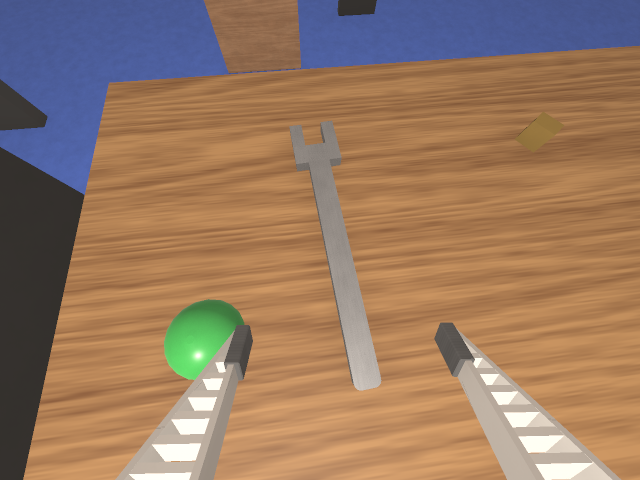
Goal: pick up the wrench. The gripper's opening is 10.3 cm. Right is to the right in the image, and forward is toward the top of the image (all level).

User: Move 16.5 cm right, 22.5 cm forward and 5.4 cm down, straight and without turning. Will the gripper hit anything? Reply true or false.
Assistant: false

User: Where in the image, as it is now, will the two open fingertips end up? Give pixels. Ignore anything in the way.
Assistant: (438, 107) and (532, 107)

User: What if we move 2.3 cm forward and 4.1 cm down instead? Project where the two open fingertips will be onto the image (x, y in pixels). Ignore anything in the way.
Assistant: (268, 299) and (406, 297)

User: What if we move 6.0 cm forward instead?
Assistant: (260, 231) and (421, 230)

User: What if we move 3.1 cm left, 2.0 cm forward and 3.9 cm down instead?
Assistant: (224, 302) and (366, 300)

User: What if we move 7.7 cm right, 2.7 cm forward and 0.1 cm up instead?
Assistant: (386, 284) and (557, 283)

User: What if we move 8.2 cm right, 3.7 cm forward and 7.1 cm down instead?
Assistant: (368, 286) and (484, 284)

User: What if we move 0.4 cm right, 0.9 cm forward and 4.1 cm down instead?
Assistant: (272, 318) and (413, 317)

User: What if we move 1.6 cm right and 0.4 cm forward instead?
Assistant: (281, 325) and (463, 323)

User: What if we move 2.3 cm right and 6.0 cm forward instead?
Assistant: (296, 231) and (456, 231)
